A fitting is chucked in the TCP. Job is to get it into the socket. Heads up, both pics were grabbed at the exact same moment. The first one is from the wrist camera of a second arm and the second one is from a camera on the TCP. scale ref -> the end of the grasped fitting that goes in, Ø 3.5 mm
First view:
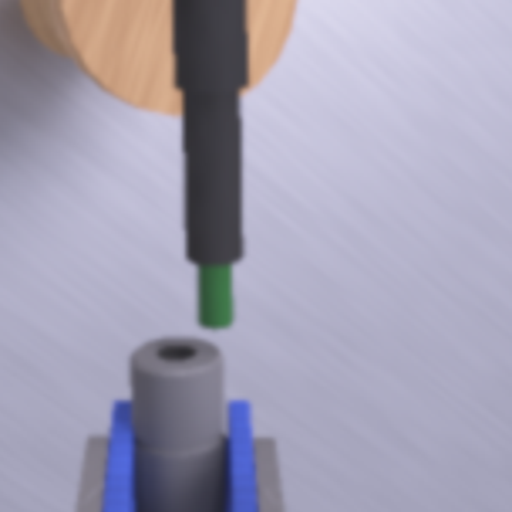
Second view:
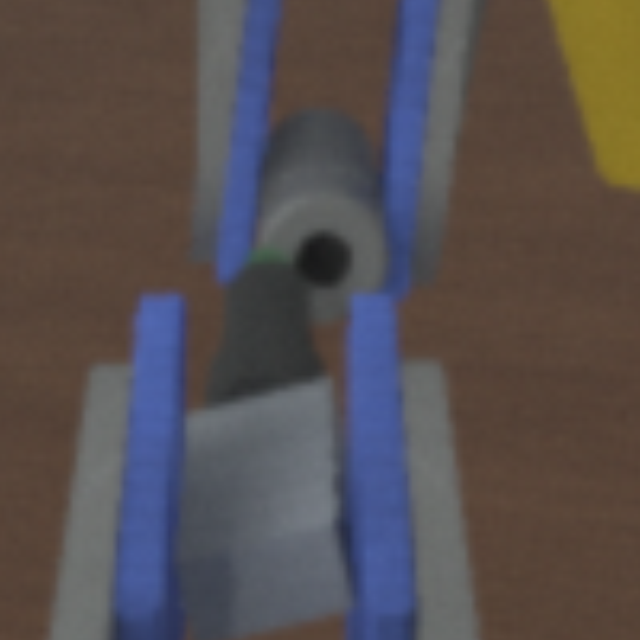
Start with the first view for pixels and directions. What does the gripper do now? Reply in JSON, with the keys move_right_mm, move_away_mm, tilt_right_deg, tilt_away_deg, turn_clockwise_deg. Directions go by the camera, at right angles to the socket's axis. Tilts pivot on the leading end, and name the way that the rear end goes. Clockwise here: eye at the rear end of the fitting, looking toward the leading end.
{"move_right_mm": -3.9, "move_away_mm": -0.4, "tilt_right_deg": 0, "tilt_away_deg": 0, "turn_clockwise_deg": 0}
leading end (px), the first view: (215, 323)
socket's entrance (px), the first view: (176, 353)
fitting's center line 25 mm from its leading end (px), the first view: (210, 70)
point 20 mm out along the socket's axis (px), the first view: (171, 152)
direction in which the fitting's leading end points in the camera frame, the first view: [0.01, 0.98, 0.18]
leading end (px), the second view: (267, 271)
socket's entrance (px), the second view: (323, 259)
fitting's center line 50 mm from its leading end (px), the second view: (265, 552)
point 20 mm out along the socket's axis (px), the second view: (329, 349)
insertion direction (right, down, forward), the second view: [-0.06, -0.05, 1.00]
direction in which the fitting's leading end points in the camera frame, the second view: [-0.06, -0.04, 1.00]
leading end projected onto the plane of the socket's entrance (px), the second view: (267, 260)
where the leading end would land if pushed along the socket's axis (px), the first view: (216, 350)
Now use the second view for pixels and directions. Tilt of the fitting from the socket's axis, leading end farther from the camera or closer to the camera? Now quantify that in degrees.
0 degrees
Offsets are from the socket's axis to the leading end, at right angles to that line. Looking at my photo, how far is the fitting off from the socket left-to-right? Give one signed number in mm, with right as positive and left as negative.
-3.9 mm
